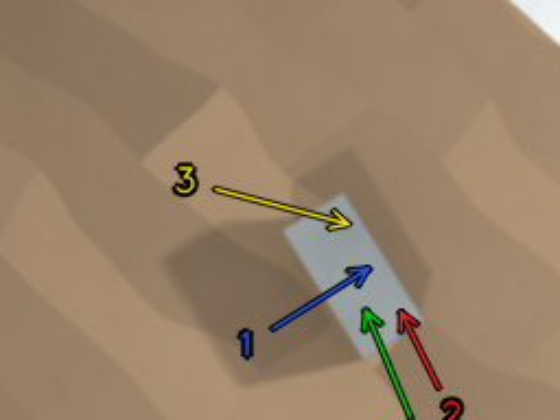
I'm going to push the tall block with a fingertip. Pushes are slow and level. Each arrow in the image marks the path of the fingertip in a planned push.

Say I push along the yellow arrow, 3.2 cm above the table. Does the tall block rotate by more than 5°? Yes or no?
Yes
